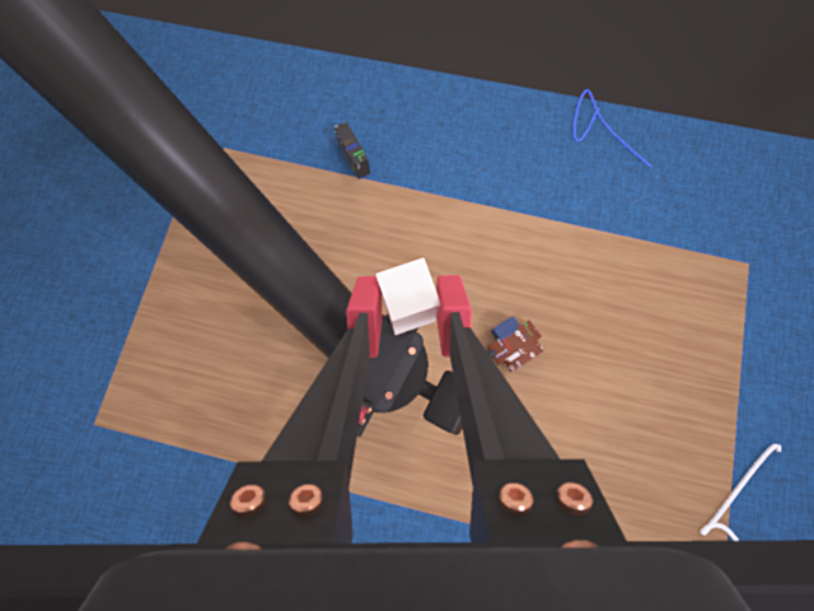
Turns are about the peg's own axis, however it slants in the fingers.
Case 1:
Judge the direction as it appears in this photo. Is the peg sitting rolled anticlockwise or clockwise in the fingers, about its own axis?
anticlockwise

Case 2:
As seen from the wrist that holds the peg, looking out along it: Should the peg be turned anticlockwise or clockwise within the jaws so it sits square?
clockwise

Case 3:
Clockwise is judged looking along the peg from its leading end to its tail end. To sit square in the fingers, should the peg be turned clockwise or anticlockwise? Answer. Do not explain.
anticlockwise

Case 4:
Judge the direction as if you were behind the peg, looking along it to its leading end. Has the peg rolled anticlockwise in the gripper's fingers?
yes
